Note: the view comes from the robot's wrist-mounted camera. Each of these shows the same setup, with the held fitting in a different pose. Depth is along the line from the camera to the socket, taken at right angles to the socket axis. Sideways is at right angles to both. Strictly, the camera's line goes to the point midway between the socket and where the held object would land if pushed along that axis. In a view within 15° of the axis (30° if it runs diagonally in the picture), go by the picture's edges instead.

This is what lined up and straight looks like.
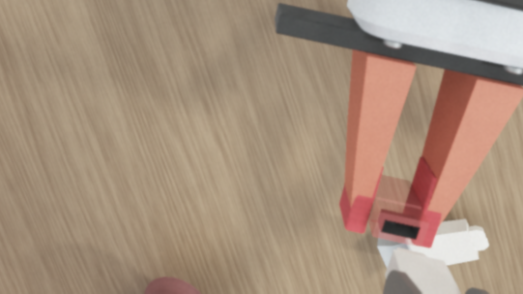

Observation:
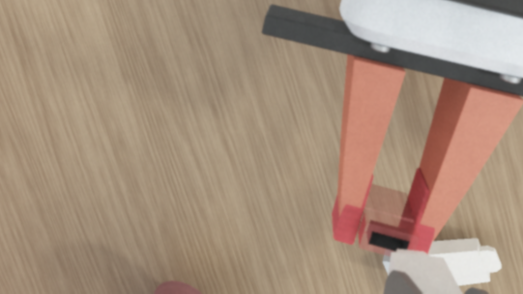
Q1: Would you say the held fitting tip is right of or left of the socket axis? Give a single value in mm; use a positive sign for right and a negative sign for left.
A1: 5.0

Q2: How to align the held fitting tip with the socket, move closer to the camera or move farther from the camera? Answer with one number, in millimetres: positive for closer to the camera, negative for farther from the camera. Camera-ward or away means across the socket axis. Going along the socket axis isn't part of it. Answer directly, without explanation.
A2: 2.2

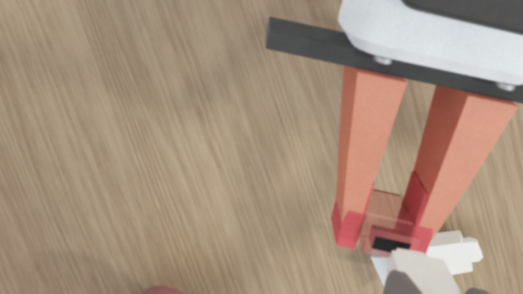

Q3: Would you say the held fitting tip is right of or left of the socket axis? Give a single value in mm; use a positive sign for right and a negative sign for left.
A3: 4.1

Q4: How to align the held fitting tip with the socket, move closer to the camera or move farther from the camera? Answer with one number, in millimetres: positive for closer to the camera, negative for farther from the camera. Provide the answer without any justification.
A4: -2.6

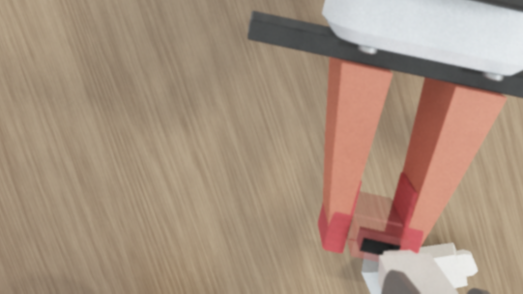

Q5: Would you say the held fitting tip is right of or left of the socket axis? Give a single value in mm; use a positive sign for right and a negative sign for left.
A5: 3.7

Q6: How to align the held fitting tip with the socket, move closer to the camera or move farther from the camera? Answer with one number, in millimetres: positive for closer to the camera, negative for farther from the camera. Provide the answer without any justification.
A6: 2.5

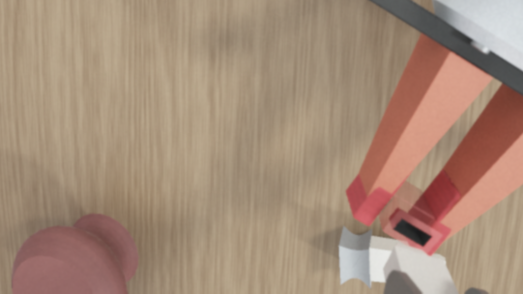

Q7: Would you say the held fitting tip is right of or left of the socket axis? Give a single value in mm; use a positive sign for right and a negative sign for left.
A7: -2.9

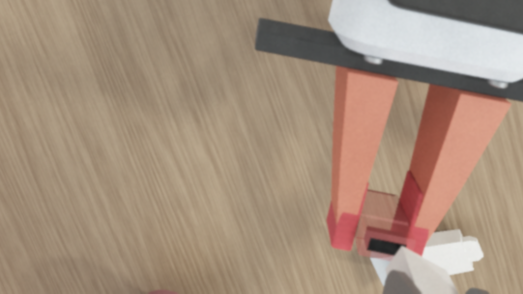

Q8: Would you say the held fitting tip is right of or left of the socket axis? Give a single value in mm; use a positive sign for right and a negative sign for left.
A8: 5.6

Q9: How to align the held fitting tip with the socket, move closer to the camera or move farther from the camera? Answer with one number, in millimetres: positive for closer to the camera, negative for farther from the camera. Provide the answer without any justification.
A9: -0.3

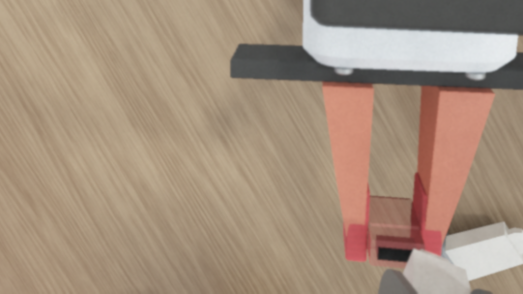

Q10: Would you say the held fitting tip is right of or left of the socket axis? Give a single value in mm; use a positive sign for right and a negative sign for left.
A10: 9.4

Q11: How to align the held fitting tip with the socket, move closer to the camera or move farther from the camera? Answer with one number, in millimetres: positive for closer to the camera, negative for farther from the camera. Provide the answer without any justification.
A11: -0.5

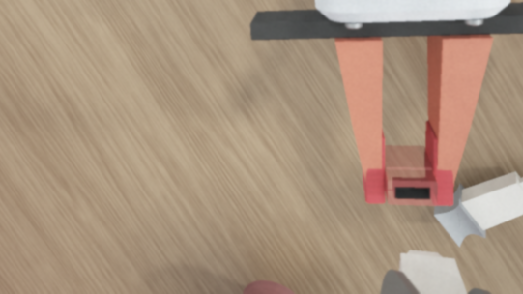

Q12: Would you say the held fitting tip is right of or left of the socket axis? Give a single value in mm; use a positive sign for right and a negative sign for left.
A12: -1.7

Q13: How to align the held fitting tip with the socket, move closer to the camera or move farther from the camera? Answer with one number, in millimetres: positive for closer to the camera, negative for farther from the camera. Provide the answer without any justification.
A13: 4.7
